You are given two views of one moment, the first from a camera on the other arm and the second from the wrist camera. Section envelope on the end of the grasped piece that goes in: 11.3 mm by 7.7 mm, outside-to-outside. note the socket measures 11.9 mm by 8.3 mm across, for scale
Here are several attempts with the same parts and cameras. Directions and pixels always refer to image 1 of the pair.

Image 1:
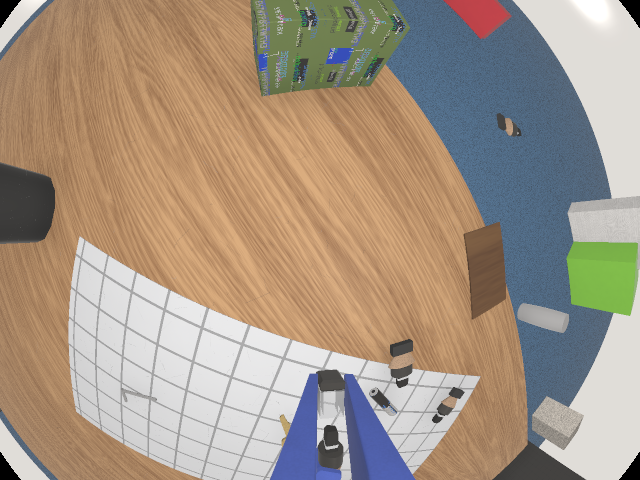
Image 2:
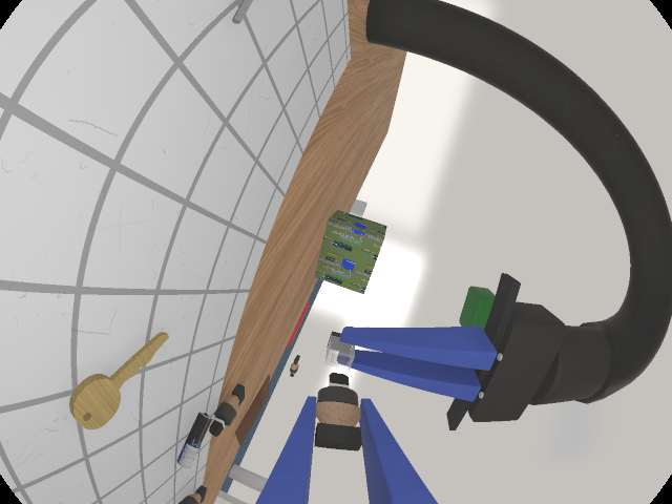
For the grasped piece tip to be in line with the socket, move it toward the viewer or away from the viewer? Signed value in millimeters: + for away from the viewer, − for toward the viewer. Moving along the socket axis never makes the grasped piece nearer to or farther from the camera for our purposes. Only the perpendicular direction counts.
-1
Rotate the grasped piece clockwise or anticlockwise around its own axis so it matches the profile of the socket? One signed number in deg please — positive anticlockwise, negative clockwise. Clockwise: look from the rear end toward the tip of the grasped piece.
-3
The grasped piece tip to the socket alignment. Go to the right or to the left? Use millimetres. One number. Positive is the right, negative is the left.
-2
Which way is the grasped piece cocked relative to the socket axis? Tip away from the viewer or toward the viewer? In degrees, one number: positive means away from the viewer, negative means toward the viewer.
2
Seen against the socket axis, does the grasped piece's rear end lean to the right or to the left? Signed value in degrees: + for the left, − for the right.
0
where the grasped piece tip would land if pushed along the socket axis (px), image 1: (331, 410)

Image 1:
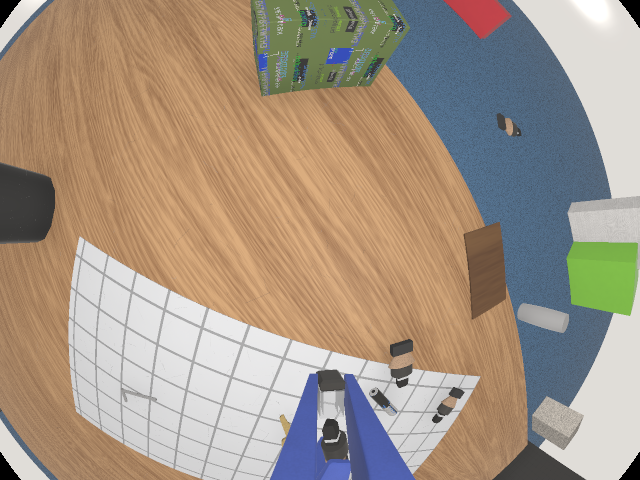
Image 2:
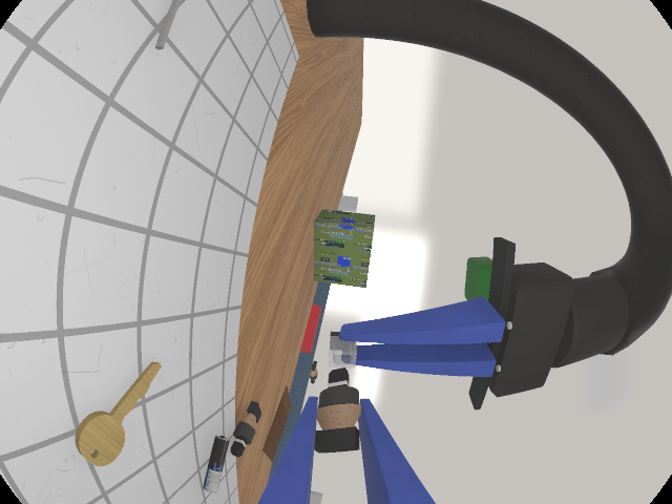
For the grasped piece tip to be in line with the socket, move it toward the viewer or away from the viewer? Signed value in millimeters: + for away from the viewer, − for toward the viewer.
-2
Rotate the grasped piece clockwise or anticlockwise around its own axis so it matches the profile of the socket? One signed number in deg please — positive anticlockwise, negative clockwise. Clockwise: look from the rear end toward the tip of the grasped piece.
-25
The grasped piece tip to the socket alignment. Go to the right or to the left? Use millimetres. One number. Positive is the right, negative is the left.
0
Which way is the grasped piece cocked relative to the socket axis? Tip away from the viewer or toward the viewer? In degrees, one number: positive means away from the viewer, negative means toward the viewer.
-4
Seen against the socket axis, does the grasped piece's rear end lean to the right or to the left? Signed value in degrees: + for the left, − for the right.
-11
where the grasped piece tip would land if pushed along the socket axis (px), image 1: (329, 409)

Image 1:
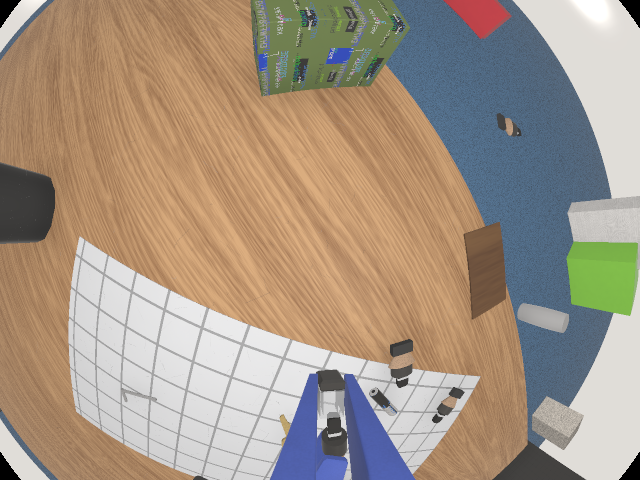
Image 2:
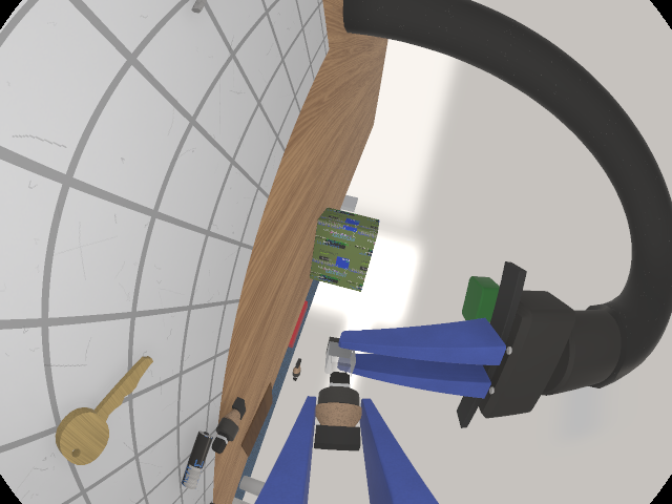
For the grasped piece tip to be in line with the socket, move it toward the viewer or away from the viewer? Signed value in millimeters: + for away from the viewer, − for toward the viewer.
0
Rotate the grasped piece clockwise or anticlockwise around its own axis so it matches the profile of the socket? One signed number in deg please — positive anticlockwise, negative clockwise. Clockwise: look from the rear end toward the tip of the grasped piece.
-7
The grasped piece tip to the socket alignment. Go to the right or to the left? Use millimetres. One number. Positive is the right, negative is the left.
-3
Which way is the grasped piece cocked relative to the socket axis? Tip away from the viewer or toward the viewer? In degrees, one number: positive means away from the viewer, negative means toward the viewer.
-2
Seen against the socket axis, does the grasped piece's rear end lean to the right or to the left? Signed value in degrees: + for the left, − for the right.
-2
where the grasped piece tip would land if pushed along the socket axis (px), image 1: (333, 410)
